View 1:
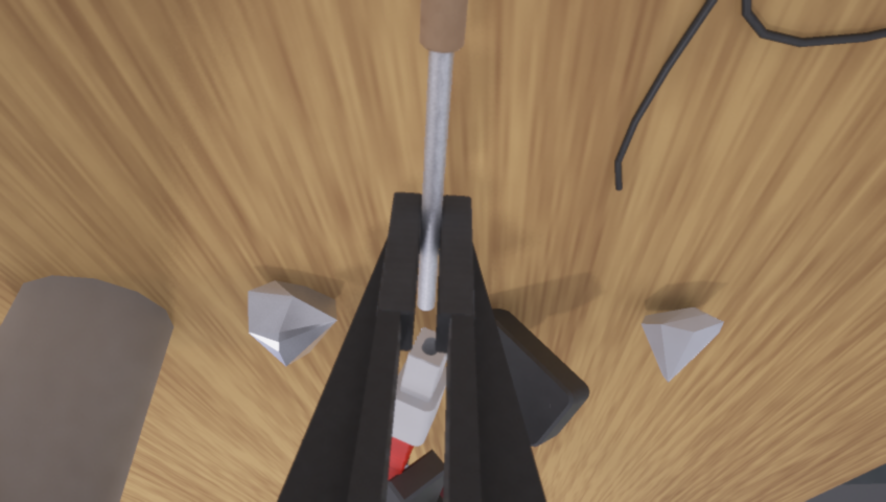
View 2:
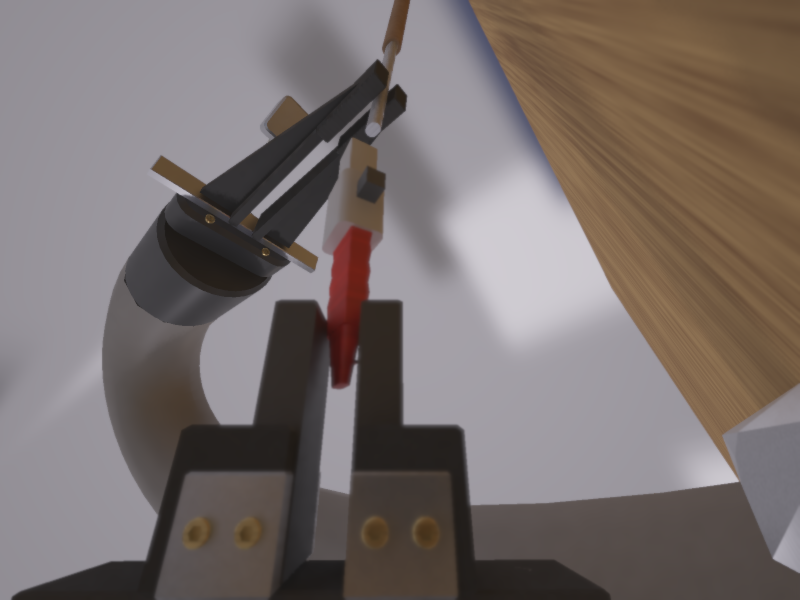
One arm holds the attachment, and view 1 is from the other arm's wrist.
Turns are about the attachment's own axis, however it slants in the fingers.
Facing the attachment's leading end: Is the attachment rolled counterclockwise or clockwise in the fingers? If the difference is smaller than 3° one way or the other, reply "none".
Counterclockwise
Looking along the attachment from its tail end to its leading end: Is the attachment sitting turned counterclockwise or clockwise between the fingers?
Clockwise
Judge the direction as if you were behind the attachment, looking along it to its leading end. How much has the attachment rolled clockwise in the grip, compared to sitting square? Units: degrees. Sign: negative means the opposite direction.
29.4
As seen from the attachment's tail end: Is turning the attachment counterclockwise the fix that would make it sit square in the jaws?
Yes
